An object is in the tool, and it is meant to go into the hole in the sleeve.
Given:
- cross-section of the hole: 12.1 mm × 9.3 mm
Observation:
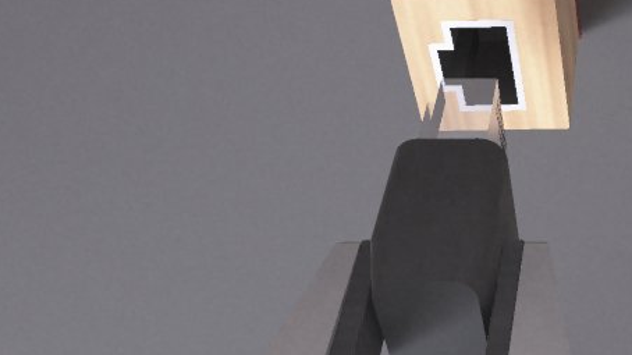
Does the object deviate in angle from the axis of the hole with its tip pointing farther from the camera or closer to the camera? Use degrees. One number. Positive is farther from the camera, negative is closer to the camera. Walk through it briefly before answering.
If it were straight, the object would be seen about 40° from end-on
It's seen about 37° from end-on
Its rear end leans 40 - 37 = 3° closer to the camera, so its tip points farther from the camera
Answer: +3
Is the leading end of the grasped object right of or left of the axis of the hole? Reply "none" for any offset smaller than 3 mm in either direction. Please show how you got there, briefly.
Tip at (476,117), hole at (485,67)
Gap along the axis ≈ 10.1 mm
Pushed straight in, it lands at (485,68)
Its miss has a component of 0.9 px right
Scale that way ≈ 7.9 px/mm
Offset = 0.9 / 7.9 = 0.1 mm
Answer: none
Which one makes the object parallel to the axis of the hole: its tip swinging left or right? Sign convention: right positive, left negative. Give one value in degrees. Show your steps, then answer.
Tip at (476,117)
30 mm back along its center line: (441,295)
If it were straight, that would be at (438,302)
The difference has a component of 1.1 px right
At about 10.09 px/mm, that's 1.1 / 10.09 = 0.1 mm
Its rear end leans asin(0.1 / 30) = 0° that way
Answer: 0
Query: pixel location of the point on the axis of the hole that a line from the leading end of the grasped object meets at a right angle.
(475,115)
